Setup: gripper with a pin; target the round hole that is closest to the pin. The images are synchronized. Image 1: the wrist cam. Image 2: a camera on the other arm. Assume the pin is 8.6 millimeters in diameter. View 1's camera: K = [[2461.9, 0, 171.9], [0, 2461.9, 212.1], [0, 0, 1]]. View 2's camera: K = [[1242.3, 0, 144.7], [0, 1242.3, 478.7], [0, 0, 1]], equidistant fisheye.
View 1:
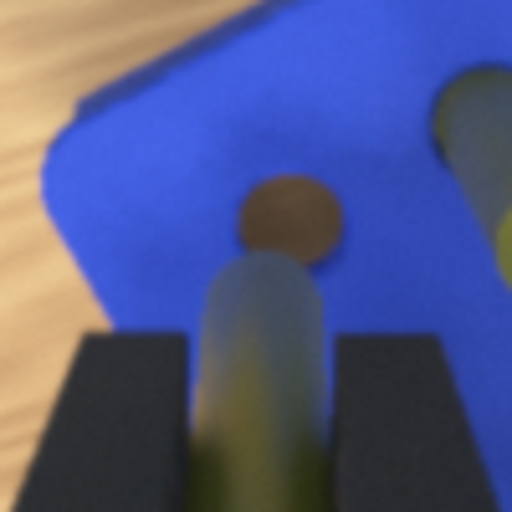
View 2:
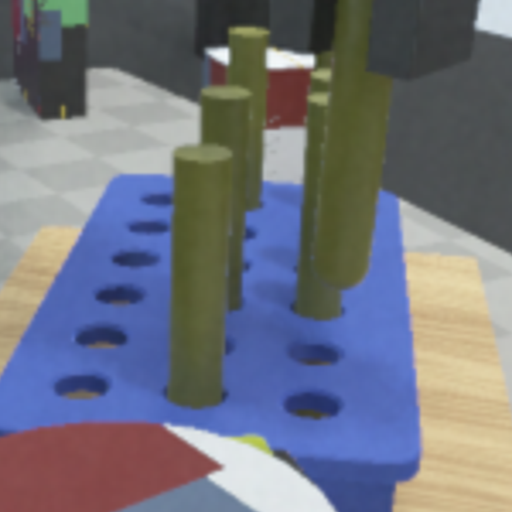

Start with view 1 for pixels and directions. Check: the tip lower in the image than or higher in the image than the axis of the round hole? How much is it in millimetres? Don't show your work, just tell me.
0 mm

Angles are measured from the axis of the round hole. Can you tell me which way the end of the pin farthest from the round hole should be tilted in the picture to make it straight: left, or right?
Right

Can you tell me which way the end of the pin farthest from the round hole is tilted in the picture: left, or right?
Left
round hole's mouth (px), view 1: (291,228)
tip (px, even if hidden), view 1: (263,294)
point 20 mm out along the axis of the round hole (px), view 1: (302,295)
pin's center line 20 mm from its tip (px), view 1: (261,378)
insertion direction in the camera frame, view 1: [0.01, -0.24, 0.97]
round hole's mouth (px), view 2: (311,402)
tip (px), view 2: (337,287)
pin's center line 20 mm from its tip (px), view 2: (352,159)
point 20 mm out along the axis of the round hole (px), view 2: (320,284)
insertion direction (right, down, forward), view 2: [-0.01, 0.85, 0.53]
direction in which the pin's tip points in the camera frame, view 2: [-0.04, 0.84, 0.55]
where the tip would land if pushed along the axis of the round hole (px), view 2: (326,409)
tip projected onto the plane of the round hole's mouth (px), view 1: (256,225)

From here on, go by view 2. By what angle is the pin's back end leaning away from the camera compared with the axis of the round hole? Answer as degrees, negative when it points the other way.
-1

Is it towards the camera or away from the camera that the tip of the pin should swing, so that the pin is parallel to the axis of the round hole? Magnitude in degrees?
1 degree towards
